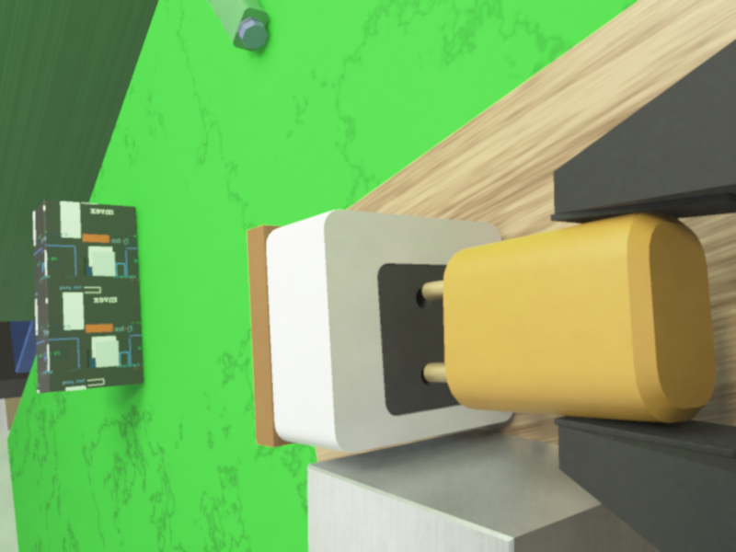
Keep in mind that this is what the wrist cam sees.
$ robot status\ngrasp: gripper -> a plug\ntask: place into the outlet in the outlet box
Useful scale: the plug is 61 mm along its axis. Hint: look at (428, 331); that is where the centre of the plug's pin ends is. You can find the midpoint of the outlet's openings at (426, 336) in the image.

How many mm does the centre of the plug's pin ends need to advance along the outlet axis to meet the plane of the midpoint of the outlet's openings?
6.4 mm
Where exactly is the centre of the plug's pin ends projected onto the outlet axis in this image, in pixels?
(444, 335)
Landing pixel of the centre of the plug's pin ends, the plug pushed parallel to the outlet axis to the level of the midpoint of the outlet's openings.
(410, 333)
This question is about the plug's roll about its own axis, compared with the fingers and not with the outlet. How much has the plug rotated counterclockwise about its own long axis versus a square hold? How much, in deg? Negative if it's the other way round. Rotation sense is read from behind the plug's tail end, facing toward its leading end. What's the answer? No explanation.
-4
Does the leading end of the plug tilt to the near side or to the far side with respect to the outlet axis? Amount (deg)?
Far side, 2°
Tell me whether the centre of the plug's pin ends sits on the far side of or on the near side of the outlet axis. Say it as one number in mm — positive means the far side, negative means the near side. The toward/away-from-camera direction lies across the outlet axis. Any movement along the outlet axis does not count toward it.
-5.2
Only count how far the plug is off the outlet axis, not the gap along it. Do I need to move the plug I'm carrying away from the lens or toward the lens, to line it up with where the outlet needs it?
I need to move it away from the lens.
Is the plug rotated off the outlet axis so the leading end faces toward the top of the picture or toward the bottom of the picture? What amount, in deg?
0°
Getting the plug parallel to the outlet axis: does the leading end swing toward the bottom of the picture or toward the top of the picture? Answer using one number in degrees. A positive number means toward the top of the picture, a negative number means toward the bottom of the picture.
0
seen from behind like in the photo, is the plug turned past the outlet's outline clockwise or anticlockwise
clockwise
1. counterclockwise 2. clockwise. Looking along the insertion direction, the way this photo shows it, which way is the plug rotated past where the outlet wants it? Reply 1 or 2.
2
